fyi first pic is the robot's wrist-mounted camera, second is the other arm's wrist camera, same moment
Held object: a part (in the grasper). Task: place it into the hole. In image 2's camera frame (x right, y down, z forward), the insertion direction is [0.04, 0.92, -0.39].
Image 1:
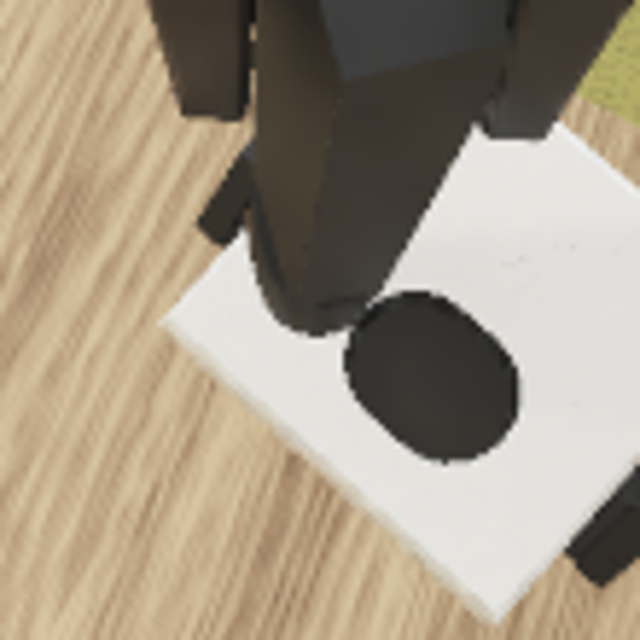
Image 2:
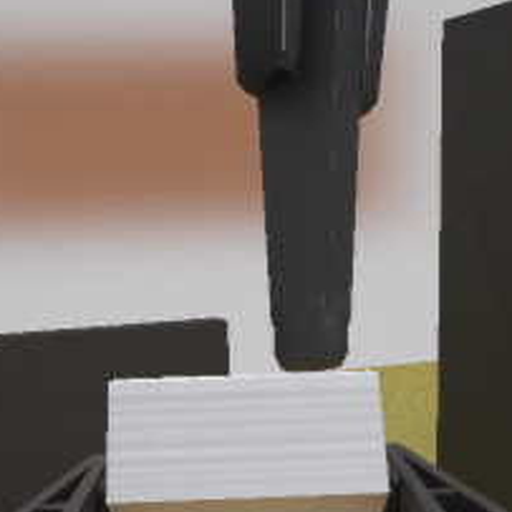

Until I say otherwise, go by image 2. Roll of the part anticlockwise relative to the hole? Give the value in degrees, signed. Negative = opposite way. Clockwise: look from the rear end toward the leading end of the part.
-33

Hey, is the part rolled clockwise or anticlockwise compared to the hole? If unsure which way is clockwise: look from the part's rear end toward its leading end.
clockwise

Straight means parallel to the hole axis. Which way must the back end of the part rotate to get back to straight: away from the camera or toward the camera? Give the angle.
Away from the camera, 10°

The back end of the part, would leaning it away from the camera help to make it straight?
Yes

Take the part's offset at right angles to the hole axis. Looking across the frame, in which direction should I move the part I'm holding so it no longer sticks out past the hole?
To the left.

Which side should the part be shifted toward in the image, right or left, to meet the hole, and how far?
Left, 10.9 mm

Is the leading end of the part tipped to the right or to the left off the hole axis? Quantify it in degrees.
3° left

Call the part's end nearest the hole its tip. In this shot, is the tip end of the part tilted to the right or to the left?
It's tilted to the left.

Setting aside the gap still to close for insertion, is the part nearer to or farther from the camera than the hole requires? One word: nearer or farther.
farther

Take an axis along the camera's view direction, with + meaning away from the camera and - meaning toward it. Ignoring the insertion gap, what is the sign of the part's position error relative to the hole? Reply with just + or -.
+

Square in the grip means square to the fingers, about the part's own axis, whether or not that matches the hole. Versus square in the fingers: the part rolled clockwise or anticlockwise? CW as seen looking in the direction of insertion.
anticlockwise
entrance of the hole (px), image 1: (432, 376)
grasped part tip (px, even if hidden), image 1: (308, 265)
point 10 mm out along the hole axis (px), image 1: (436, 363)
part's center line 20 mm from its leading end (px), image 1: (330, 174)
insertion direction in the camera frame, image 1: [0.04, 0.18, 0.98]
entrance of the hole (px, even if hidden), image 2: (237, 437)
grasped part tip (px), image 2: (311, 365)
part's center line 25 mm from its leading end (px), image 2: (309, 205)
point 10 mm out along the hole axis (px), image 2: (235, 373)
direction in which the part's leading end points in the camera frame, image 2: [0.00, 0.97, -0.22]
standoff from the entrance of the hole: 11.3 mm
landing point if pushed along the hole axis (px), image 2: (316, 437)
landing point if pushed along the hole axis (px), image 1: (311, 285)

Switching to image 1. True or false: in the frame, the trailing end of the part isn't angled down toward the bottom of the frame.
True

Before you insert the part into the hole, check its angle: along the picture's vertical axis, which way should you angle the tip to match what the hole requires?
Up
